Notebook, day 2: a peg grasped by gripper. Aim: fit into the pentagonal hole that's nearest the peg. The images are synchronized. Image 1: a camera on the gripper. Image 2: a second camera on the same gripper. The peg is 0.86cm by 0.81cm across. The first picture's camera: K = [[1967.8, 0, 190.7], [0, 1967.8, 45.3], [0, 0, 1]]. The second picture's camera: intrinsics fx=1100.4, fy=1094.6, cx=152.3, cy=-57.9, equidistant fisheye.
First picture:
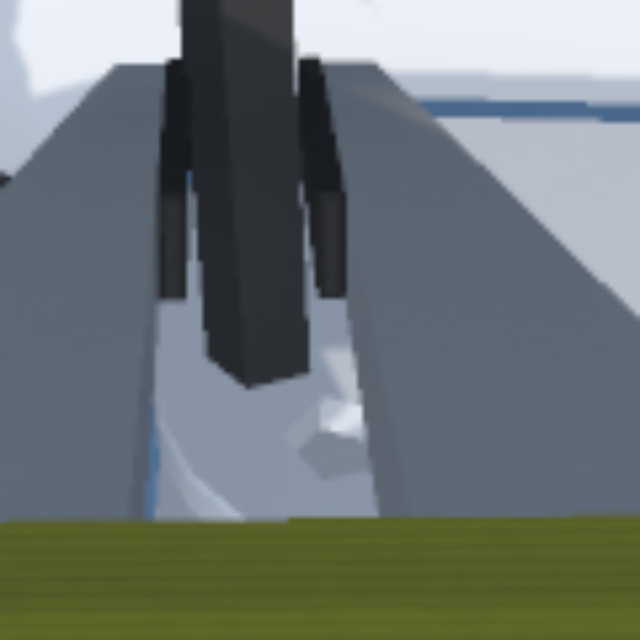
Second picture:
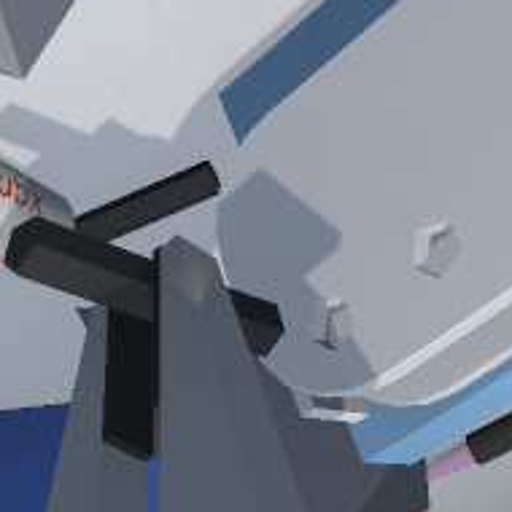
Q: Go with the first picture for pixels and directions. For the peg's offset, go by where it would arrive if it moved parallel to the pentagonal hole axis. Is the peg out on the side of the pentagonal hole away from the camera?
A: Yes

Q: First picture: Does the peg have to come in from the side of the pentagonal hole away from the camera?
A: Yes

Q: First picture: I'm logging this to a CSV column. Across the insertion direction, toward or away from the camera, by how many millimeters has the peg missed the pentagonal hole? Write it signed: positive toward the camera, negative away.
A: -1

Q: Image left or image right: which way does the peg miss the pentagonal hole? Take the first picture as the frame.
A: Image left

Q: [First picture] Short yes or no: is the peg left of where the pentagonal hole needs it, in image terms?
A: Yes

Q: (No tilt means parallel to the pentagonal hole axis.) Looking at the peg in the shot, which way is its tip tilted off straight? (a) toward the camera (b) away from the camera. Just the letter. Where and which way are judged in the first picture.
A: a

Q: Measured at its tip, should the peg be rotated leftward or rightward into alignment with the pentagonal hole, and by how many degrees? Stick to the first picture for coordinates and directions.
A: Leftward, 4.4°
